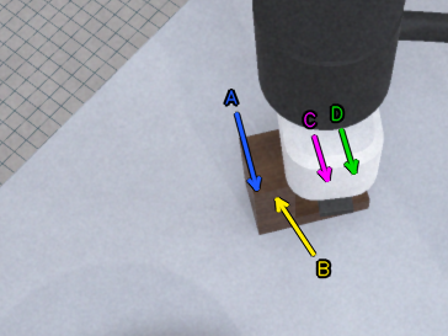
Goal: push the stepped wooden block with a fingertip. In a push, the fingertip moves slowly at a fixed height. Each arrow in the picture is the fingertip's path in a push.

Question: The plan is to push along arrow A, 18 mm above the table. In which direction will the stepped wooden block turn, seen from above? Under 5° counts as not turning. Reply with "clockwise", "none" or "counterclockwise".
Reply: counterclockwise
